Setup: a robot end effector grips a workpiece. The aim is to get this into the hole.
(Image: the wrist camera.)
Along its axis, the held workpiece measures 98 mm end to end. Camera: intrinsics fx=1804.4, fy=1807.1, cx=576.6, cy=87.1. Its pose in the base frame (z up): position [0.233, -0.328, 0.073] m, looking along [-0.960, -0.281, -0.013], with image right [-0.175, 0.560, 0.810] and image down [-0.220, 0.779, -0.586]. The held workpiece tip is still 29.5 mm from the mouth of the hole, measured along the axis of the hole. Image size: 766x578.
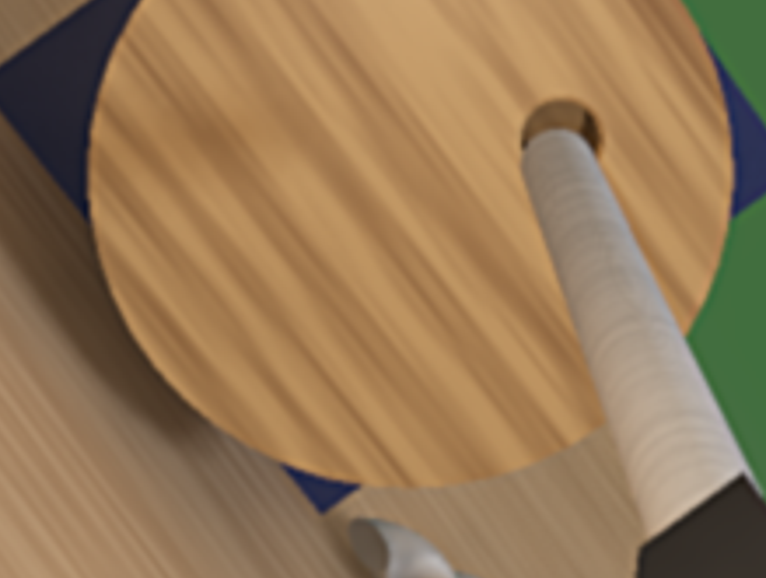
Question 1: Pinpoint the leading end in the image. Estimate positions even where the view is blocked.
(556, 165)
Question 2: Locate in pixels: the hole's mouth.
(560, 139)
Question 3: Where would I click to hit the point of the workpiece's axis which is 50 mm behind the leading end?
(633, 348)
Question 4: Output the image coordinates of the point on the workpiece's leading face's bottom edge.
(556, 200)
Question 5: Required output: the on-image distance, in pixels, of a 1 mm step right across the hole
8.2
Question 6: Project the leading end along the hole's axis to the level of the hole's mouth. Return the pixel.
(537, 119)
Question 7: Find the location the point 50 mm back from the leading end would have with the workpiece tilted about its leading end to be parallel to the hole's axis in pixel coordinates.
(607, 285)
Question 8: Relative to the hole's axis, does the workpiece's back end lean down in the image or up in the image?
down
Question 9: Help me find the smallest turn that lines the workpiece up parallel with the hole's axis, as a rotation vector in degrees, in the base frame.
[1, -1, -6]
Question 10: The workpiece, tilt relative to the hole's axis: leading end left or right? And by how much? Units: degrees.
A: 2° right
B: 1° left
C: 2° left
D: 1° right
C
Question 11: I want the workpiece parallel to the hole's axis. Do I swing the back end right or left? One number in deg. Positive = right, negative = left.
-2
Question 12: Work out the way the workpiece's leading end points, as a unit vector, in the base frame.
[-0.84, -0.53, 0.03]
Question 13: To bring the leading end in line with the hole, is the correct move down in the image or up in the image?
down
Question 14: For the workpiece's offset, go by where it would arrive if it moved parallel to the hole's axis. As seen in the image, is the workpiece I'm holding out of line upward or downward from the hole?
upward
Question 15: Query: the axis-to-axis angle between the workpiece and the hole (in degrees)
6°
